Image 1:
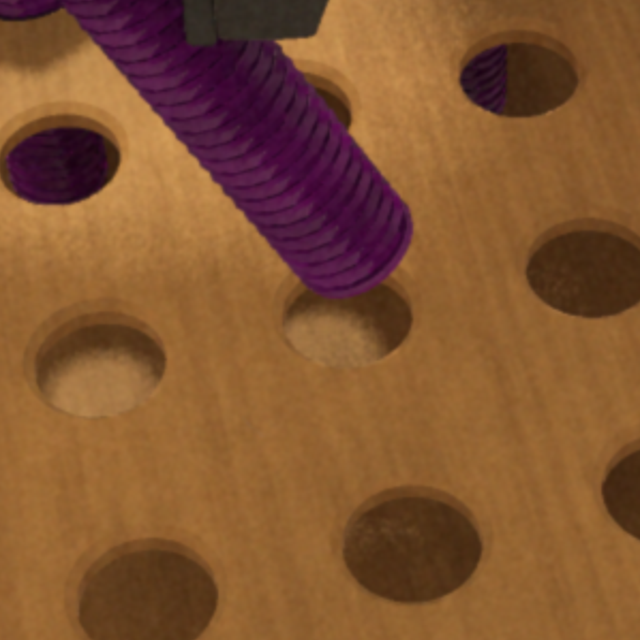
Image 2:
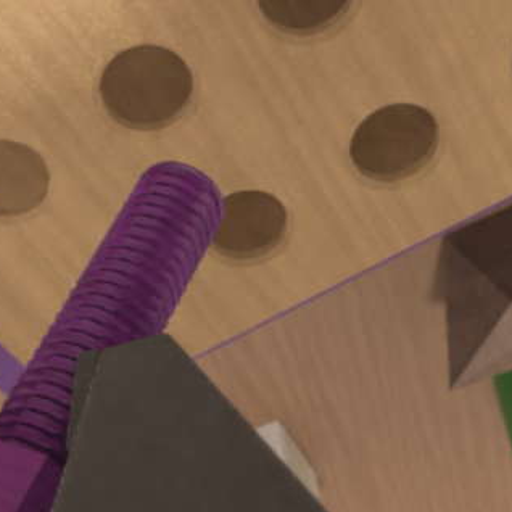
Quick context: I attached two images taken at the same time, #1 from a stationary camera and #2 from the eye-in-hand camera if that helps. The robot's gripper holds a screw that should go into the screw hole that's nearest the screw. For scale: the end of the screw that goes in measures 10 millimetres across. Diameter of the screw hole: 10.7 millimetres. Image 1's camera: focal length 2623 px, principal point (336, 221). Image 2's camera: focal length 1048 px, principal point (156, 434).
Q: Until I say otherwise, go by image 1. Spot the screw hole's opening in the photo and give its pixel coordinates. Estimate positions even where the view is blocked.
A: (347, 308)
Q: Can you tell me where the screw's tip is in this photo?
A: (358, 248)
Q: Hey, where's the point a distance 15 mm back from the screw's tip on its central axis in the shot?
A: (258, 128)
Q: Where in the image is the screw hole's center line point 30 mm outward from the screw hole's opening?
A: (330, 50)
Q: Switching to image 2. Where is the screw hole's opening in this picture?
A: (146, 93)
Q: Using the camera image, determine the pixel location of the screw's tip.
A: (183, 196)
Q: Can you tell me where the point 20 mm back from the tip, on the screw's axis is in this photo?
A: (107, 330)
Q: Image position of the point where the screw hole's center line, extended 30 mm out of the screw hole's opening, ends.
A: (161, 258)
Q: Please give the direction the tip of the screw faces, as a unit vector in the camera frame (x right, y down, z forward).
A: [0.38, -0.77, 0.52]
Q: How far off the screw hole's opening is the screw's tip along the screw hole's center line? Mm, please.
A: 13.8 mm
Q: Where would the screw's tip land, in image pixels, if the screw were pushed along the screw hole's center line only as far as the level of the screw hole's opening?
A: (174, 127)
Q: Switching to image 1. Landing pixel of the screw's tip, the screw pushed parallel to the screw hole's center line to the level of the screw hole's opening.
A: (365, 359)
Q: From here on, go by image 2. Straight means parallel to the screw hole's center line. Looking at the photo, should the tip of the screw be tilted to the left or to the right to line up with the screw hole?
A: To the left.
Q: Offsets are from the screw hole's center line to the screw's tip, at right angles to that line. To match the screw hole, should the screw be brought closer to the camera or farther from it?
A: Closer
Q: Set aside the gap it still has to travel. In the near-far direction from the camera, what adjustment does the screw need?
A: Move it nearer the camera.
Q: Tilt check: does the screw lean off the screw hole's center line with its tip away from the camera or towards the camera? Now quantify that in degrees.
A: 6 deg towards
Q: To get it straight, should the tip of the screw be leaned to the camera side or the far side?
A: Lean it 6° to the far side.
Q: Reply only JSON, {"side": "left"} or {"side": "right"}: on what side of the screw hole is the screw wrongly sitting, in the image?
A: {"side": "right"}
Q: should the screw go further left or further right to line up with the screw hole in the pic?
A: further left
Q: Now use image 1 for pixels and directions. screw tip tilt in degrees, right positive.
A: 27
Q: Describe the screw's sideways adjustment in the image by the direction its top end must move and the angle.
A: Right, 27°
